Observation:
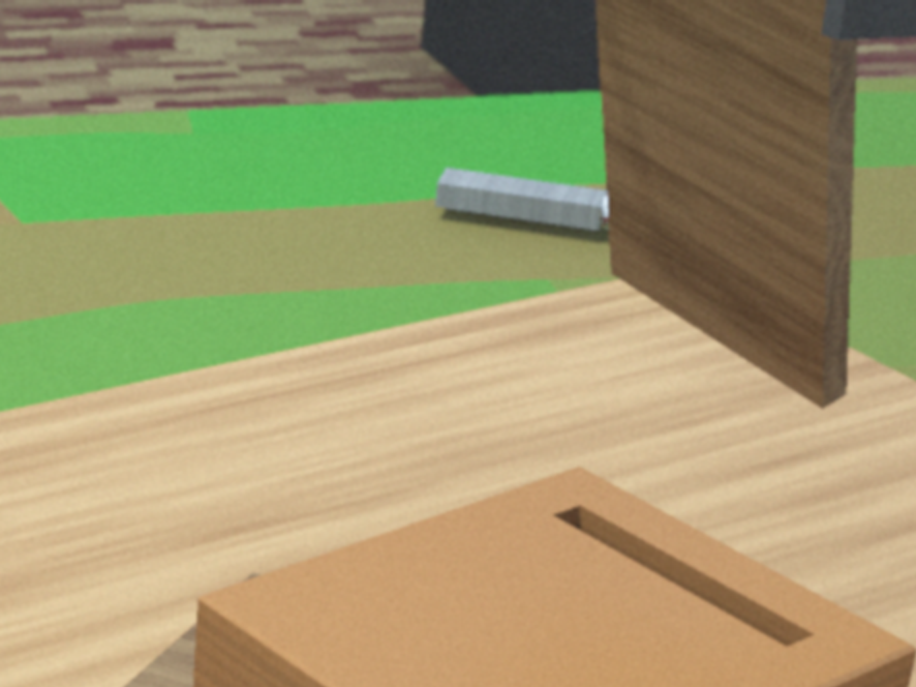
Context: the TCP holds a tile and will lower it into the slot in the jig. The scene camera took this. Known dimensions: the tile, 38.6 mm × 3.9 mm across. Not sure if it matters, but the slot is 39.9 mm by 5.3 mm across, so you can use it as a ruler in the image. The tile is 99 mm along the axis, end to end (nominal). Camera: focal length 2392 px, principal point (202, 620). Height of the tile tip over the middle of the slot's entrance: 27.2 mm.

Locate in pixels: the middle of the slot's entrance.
(678, 572)
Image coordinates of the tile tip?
(724, 332)
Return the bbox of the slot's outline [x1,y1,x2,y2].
[551, 505, 815, 646]
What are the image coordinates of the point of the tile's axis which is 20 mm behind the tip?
(722, 200)
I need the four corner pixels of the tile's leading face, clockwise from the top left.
(611, 274), (634, 261), (846, 395), (822, 410)
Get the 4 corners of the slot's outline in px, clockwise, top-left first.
(551, 515), (580, 505), (815, 634), (786, 646)
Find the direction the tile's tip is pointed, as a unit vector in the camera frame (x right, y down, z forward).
[0.16, 0.71, 0.69]
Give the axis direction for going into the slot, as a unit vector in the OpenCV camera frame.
[-0.05, 0.86, 0.51]
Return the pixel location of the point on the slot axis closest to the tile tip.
(711, 375)
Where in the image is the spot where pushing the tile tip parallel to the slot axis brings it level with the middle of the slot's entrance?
(691, 524)
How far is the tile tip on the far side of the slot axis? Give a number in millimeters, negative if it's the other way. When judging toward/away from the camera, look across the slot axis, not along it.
+13.8
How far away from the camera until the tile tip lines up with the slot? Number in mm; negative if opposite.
-13.8
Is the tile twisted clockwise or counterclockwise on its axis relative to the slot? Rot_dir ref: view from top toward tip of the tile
Clockwise
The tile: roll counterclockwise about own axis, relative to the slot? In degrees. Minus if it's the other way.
-5
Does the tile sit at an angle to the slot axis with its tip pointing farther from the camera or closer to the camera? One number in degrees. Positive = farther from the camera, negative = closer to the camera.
+16
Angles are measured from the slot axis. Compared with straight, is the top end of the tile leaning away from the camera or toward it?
Toward
